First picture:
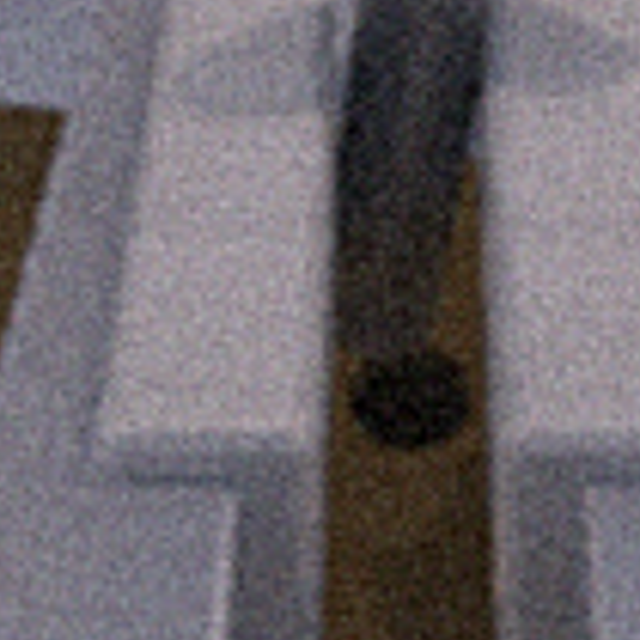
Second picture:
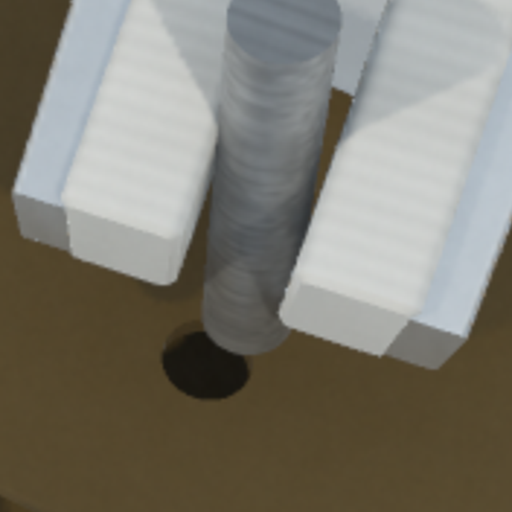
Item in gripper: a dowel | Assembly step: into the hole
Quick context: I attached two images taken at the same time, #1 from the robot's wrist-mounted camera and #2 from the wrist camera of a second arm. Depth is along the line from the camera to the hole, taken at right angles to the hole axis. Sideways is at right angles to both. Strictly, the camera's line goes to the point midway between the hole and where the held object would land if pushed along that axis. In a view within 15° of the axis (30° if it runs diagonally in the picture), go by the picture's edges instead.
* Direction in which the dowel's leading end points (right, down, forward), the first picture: [-0.10, 0.72, 0.69]
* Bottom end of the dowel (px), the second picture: (247,315)
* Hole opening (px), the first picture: (410,396)
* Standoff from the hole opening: 8 mm
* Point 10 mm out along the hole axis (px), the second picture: (228,291)
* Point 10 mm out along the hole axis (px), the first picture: (410,282)
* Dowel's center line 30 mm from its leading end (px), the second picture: (281,38)
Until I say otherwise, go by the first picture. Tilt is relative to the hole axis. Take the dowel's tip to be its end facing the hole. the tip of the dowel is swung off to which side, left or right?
left
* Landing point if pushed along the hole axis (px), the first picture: (377,395)
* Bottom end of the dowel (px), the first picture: (376,305)
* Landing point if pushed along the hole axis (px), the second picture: (229,368)
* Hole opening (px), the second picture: (207,359)
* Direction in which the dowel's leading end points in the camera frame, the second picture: [0.11, 0.45, 0.88]
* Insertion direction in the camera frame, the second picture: [0.02, 0.42, 0.91]
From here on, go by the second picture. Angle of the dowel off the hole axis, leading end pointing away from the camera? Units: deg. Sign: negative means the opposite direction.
0
